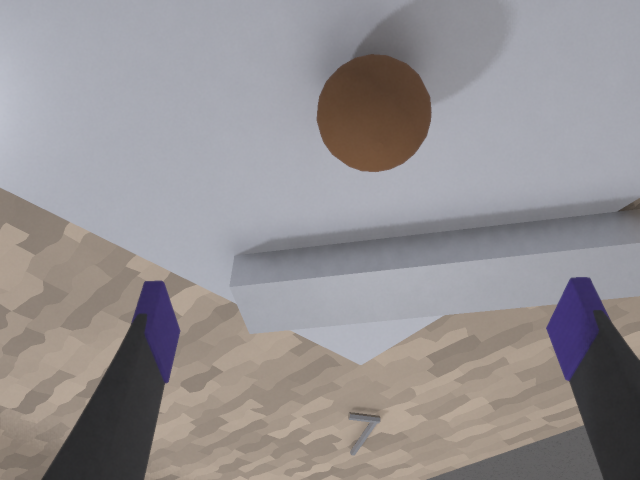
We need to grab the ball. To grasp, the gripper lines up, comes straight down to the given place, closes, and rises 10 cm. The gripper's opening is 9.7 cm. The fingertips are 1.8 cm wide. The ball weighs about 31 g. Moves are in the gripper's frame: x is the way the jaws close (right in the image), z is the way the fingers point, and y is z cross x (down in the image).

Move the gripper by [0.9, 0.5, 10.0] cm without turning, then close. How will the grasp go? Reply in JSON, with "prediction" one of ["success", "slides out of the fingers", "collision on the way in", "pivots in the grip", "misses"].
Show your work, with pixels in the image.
Open fingertips: [249, 113] and [495, 110]
Their height above the table: 2.8 cm
Way in: clear.
The fingers overlap it by 1.9 cm from their tips.
Width at the pads: 4.4 cm
Once gripped, the pads press on it about 10° from head-on.
Weight: about 31 g
Center of mass: [373, 114], 0.4 cm horizontally from the middle of where it's gripped
The pads can hold that.
Answer: {"prediction": "success"}

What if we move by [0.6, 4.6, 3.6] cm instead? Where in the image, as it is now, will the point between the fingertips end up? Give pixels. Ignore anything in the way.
[368, 307]

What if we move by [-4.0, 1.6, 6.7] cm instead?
[242, 189]

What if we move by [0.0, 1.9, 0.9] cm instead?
[359, 321]

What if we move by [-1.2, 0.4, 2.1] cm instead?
[316, 255]

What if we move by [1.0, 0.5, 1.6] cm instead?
[396, 271]

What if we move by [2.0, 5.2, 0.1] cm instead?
[419, 402]

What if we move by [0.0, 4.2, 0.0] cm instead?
[358, 391]
